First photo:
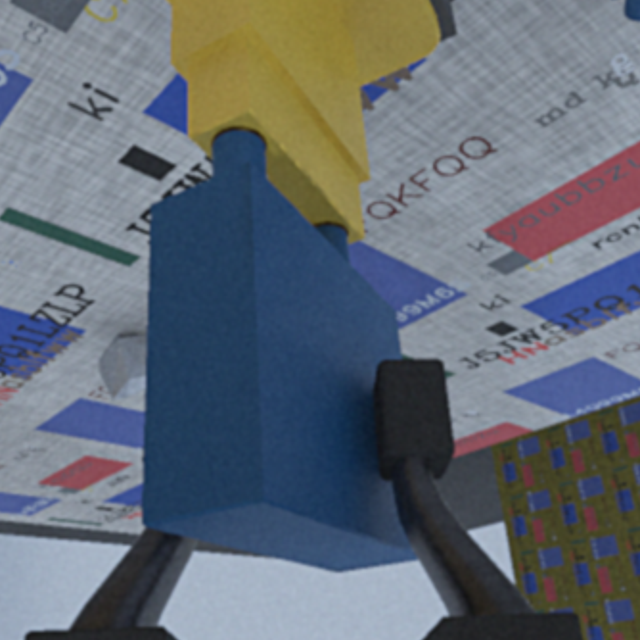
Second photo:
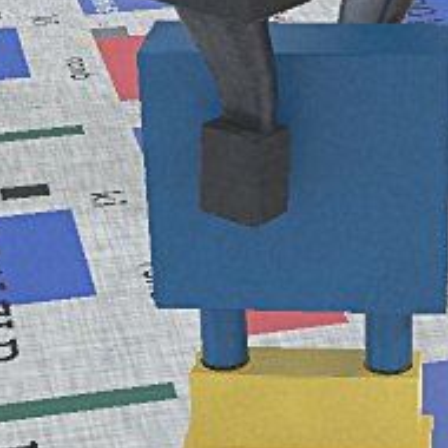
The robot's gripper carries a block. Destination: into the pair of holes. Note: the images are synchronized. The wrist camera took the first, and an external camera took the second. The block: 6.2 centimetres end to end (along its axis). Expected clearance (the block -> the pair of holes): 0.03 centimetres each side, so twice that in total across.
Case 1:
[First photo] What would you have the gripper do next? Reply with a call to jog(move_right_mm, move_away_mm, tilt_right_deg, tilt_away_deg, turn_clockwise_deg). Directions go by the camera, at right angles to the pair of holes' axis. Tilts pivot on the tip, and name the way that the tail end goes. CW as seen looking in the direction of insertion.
jog(0.1, 0.0, 0, 0, 0)
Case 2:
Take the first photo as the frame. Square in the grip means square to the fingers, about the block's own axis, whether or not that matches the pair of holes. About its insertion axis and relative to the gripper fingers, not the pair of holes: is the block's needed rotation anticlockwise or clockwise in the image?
clockwise
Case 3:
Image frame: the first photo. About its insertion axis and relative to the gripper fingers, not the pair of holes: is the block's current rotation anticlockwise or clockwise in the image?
anticlockwise
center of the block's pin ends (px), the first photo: (285, 195)
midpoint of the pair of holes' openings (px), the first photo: (286, 194)
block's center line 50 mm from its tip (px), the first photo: (303, 463)
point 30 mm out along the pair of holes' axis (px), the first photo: (296, 344)
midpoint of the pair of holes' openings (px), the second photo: (306, 361)
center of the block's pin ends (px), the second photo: (306, 360)
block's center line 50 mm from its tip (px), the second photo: (299, 105)
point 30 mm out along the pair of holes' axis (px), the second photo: (302, 213)
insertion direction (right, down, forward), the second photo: [0.01, 0.88, 0.47]
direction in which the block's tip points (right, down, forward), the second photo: [0.01, 0.88, 0.47]
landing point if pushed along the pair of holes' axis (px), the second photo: (306, 361)
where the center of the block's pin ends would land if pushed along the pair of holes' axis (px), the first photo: (285, 194)
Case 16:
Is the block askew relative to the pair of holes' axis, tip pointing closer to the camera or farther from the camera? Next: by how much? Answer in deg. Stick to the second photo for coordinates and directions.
0 degrees
